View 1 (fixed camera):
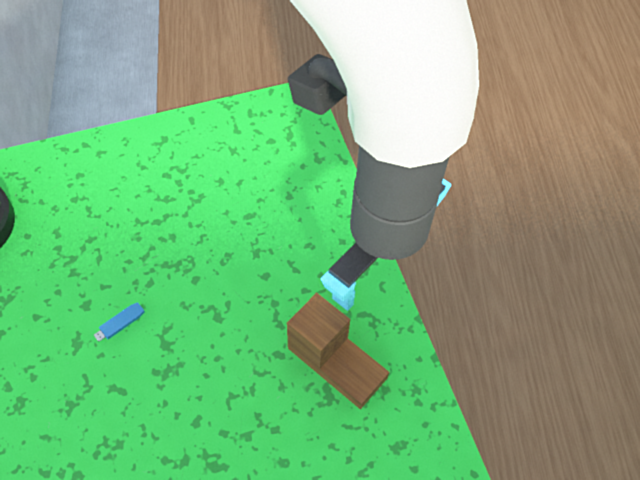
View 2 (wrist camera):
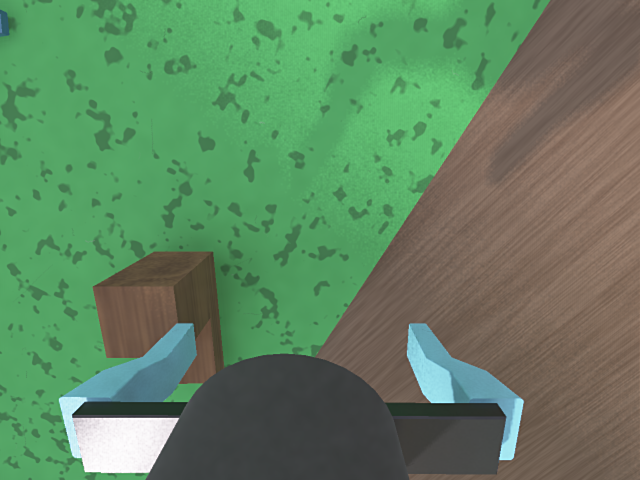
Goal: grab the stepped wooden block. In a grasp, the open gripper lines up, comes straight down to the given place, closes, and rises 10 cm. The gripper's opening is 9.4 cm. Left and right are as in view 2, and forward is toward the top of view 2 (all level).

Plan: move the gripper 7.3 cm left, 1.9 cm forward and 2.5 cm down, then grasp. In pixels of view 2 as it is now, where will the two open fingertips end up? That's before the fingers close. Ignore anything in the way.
[67, 278] and [252, 278]

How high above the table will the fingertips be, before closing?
3.5 cm

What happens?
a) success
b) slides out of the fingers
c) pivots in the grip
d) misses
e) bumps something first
a

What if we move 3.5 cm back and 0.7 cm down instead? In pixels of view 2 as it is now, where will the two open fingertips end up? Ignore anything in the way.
[207, 396] and [399, 396]

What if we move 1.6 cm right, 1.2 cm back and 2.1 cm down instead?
[243, 338] and [427, 339]

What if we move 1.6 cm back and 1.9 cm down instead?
[212, 347] and [396, 347]

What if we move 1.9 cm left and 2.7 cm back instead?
[159, 392] and [362, 392]

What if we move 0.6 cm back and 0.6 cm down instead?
[201, 343] and [403, 343]

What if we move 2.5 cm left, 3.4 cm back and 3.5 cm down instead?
[180, 359] and [344, 360]

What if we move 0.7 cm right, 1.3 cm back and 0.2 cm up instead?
[210, 369] and [422, 369]
